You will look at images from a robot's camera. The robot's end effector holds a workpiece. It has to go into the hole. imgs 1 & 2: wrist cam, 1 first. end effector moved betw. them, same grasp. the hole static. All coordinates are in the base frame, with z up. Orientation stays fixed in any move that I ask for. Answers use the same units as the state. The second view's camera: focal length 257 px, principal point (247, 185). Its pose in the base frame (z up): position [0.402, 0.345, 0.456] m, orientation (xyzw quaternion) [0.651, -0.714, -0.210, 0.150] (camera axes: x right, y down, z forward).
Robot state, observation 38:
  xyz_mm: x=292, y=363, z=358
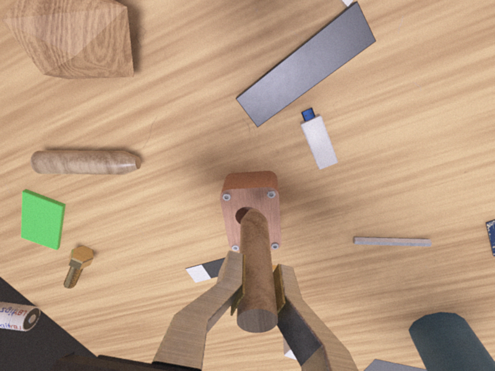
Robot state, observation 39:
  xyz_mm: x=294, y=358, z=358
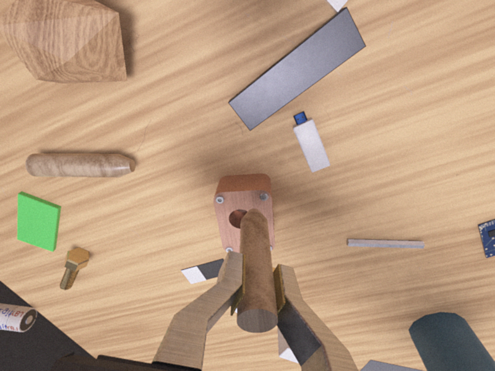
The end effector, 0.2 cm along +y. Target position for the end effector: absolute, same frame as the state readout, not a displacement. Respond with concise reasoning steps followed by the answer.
Now at x=294, y=358, z=358
Move by x=0, y=2, z=0
x: 294 + 0 = 294
y: 358 + 2 = 360
z: 358 + 0 = 358
=> x=294, y=360, z=358
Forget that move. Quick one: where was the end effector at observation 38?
x=292, y=363, z=358
